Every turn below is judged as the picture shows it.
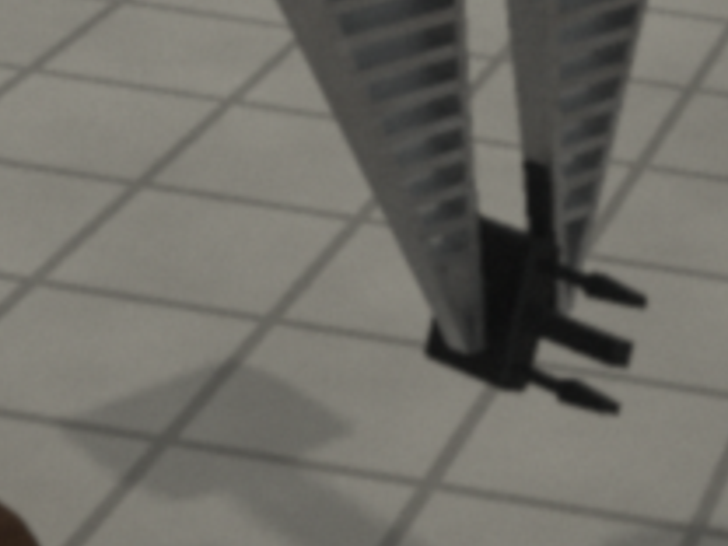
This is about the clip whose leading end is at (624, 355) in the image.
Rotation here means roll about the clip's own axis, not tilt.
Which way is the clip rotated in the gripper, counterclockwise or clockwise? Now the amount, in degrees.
24 degrees clockwise
